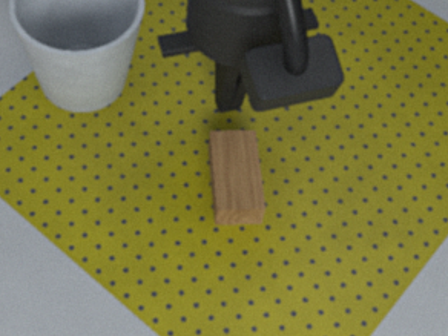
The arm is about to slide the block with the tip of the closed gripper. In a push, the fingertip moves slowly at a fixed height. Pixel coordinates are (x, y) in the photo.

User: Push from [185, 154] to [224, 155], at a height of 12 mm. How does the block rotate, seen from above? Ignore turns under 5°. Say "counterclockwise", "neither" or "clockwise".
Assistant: clockwise
